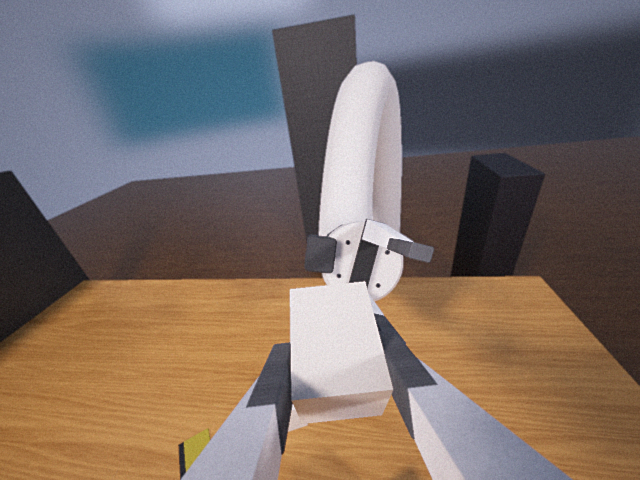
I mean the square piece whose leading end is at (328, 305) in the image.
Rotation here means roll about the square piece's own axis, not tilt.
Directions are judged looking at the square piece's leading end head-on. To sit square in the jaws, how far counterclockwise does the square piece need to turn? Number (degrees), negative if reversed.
-3
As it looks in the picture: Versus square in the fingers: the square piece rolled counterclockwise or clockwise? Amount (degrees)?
clockwise, 3°
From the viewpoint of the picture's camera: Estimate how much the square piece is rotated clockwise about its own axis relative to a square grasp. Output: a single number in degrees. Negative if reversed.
3
